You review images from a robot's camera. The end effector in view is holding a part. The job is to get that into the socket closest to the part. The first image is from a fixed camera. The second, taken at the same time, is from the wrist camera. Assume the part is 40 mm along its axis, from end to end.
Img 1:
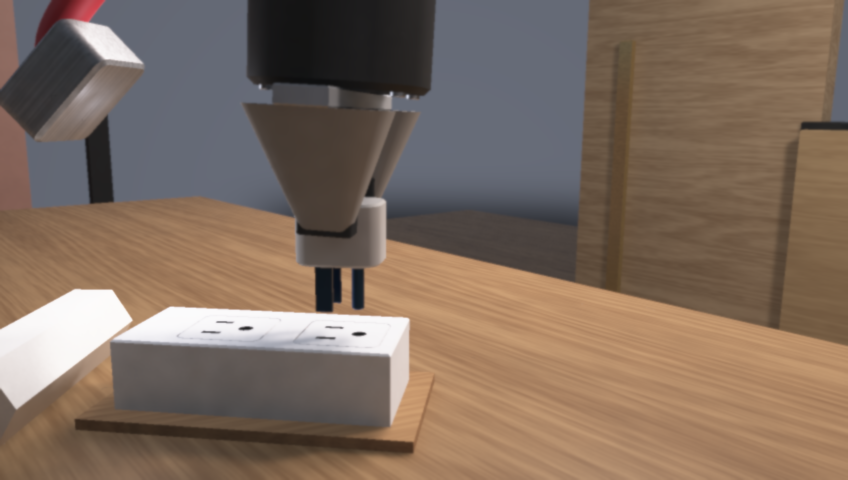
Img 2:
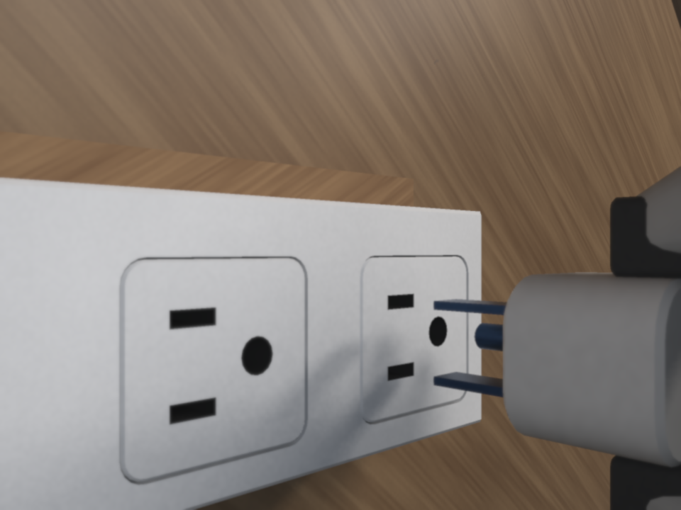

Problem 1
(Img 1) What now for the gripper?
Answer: It's lined up and straight, so guide it straight in.
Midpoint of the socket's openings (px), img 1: (343, 333)
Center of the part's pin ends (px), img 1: (342, 307)
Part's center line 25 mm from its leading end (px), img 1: (341, 241)
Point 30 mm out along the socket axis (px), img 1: (342, 254)
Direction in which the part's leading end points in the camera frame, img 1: [-0.01, 0.98, 0.18]
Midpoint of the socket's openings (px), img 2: (418, 334)
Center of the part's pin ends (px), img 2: (461, 338)
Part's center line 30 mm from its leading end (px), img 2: (631, 357)
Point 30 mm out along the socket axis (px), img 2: (569, 350)
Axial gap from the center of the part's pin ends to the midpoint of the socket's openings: 9.7 mm
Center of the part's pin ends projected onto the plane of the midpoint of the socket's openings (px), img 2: (418, 333)
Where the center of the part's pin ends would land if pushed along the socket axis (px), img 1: (342, 333)
